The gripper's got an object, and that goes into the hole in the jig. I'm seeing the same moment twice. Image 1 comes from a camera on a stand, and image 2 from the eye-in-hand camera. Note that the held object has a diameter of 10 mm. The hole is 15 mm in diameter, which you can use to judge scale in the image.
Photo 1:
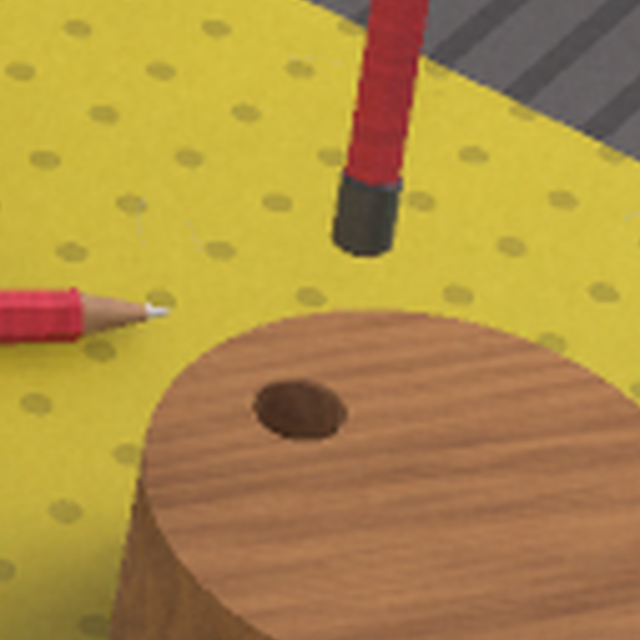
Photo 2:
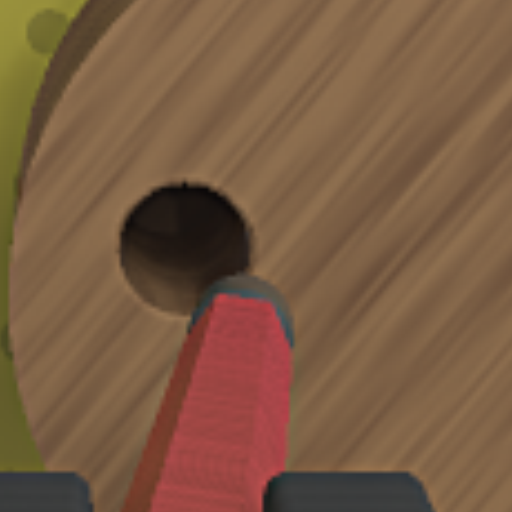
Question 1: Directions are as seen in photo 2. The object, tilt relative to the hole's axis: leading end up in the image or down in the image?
down

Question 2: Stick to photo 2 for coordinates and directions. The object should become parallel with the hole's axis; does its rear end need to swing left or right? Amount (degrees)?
6 degrees right

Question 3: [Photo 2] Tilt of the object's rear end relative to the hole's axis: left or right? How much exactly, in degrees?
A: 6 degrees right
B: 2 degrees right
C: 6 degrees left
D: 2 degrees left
C

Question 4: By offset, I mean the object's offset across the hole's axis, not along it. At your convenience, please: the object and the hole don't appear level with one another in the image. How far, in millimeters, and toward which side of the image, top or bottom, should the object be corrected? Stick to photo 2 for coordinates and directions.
Toward the bottom, 1.3 mm

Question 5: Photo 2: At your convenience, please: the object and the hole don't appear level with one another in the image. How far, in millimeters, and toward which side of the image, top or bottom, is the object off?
Toward the top, 1.3 mm
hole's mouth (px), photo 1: [298, 408]
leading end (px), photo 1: [361, 245]
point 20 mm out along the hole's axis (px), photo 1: [318, 315]
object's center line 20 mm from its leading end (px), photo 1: [378, 134]
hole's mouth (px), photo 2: [184, 250]
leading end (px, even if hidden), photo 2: [243, 325]
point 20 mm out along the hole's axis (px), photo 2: [194, 296]
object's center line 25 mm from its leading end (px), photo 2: [234, 364]
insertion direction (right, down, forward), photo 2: [0.00, 0.00, 1.00]
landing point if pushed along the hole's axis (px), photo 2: [220, 238]
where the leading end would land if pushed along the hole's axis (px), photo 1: [323, 414]
